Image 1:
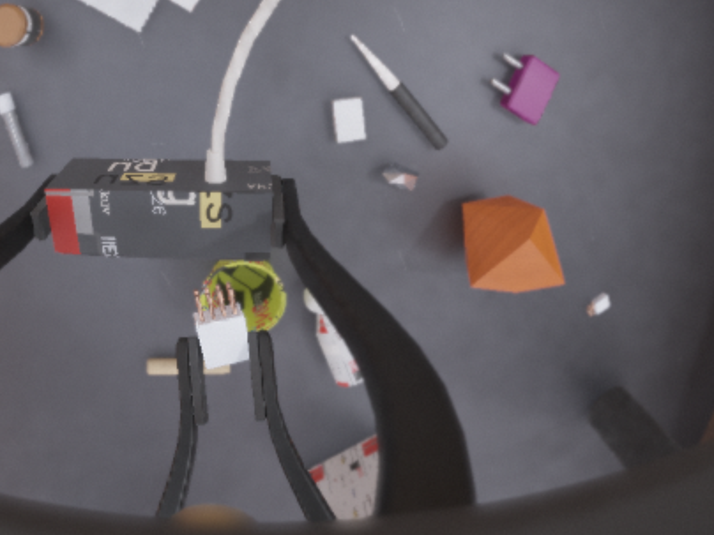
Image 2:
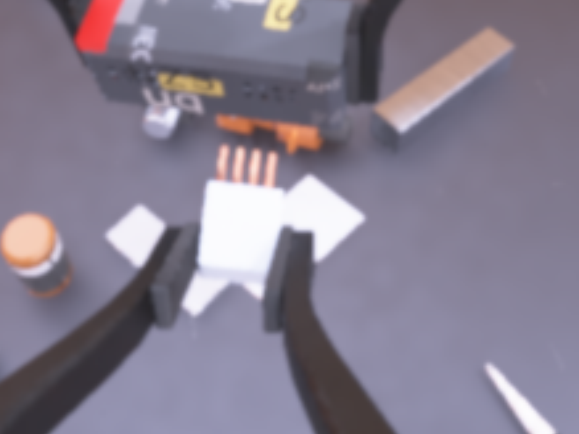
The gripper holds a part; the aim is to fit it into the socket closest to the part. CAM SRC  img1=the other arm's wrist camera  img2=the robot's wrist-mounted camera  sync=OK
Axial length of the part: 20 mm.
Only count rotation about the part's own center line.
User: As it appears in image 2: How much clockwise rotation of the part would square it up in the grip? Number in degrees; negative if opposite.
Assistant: -14
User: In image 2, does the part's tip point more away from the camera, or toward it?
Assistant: Away
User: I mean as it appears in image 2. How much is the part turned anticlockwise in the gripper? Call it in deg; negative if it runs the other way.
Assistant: -14
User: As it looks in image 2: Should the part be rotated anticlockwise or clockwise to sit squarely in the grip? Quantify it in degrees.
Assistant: 14 degrees anticlockwise
